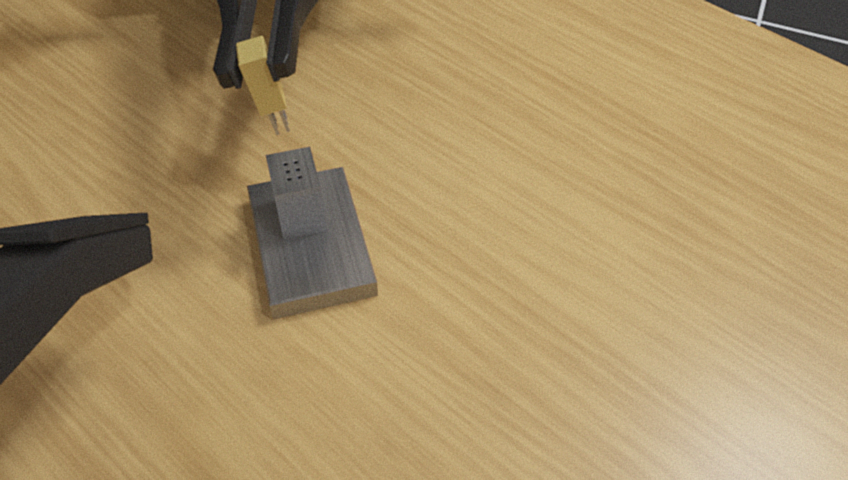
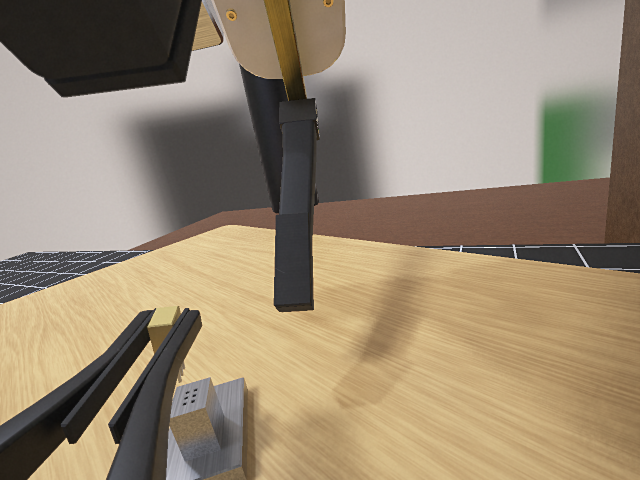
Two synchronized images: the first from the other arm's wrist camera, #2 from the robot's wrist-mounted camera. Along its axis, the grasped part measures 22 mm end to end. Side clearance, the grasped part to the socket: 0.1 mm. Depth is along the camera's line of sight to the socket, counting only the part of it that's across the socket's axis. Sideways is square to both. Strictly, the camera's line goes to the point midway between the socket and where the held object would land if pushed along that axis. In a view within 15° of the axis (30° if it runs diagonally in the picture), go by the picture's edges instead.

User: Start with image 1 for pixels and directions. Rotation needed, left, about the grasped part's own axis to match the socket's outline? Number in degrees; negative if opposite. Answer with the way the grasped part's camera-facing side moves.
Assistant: -1.6
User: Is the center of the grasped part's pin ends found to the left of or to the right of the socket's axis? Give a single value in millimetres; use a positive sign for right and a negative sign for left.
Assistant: -0.6
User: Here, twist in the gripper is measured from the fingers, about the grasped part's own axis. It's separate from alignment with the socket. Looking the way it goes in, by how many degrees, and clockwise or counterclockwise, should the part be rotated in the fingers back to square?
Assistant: It should be rotated 10.9° clockwise back to square.
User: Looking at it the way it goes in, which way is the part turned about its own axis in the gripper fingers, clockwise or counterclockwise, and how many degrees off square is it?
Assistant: 10.9° counterclockwise
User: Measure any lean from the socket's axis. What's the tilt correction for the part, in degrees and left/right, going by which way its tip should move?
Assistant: 9.6° left
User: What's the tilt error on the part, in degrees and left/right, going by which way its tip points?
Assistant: 9.6° right
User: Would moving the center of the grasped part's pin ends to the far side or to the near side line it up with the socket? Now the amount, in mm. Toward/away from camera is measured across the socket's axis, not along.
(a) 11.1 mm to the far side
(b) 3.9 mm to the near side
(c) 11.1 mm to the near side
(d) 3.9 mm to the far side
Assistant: b
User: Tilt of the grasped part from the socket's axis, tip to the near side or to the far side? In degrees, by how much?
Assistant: near side, 6.9 degrees
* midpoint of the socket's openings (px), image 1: [292, 170]
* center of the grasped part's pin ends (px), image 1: [281, 125]
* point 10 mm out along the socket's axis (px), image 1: [287, 141]
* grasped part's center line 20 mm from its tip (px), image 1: [252, 55]
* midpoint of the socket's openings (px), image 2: [190, 396]
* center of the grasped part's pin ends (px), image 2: [177, 375]
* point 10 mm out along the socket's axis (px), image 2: [180, 371]
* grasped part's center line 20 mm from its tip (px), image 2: [164, 319]
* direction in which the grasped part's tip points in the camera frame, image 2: [0.00, 0.92, 0.39]
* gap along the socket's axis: 11.3 mm
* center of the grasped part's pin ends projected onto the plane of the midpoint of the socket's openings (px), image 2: [189, 405]
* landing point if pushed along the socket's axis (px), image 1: [288, 159]
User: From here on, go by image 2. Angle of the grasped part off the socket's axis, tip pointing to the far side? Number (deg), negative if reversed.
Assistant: 10.2
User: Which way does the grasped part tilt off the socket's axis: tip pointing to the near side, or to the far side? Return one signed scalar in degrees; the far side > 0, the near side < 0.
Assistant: 10.2
